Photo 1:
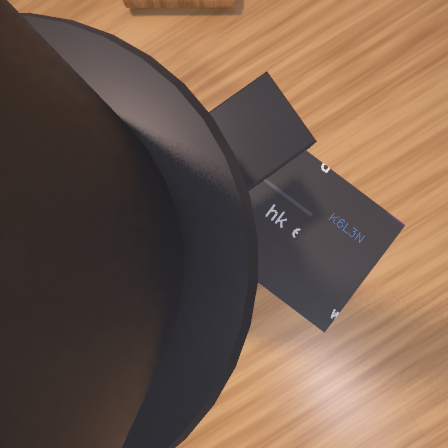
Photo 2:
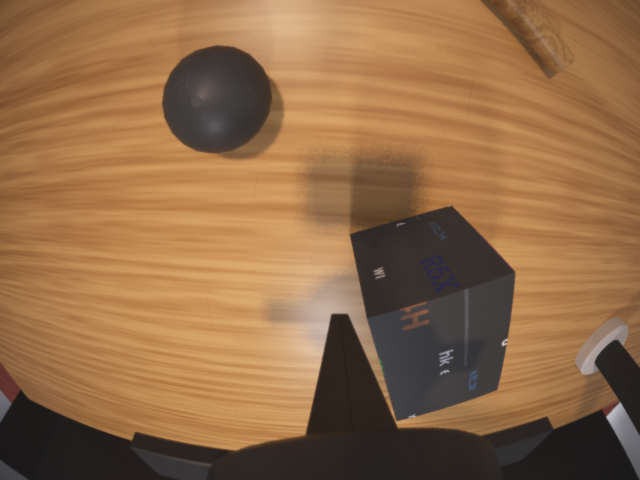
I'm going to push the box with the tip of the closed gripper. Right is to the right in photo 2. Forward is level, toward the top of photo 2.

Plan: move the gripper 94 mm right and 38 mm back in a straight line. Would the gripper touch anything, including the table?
Yes
